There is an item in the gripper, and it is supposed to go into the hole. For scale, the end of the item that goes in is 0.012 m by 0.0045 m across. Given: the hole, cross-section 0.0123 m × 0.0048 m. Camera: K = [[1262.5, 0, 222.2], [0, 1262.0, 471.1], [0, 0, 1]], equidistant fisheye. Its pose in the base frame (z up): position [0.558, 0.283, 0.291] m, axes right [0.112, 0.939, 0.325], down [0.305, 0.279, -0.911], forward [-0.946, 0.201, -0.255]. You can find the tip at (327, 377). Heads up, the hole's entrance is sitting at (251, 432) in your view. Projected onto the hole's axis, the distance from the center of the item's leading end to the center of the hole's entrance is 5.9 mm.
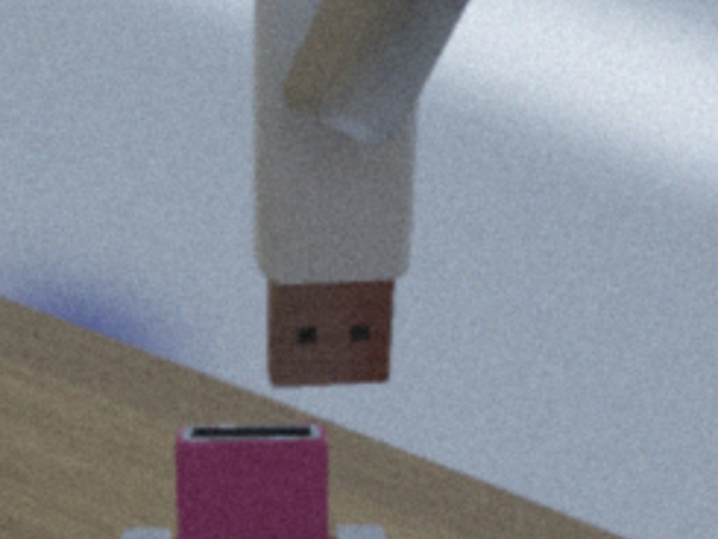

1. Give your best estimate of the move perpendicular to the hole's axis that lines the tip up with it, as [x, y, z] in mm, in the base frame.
[-2.2, -7.1, -2.7]
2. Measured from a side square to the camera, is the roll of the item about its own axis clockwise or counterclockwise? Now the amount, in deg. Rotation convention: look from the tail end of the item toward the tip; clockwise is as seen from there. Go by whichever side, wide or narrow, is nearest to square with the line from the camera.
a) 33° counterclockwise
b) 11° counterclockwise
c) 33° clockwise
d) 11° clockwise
b
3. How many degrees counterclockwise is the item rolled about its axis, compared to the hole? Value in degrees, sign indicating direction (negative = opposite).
7
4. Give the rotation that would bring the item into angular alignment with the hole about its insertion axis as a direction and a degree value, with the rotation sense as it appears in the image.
clockwise 7 deg
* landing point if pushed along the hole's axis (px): (327, 434)
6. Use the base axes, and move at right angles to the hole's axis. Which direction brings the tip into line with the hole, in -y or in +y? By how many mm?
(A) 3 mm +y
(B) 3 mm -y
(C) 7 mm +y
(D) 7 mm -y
D
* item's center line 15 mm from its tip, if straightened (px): (326, 228)
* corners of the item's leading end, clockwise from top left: (265, 370), (380, 364), (390, 383), (271, 390)
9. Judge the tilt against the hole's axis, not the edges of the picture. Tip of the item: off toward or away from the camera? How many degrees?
Away, 15°
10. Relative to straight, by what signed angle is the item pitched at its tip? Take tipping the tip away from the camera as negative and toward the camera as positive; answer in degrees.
-15°
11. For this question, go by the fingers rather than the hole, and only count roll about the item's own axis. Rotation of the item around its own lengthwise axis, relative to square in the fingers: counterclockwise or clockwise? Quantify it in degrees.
11° counterclockwise
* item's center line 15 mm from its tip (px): (331, 236)
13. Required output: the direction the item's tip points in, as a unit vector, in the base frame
[-0.22, 0.35, -0.91]
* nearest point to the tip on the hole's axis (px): (250, 375)
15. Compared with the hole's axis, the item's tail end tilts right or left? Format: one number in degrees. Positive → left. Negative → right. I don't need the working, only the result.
-1
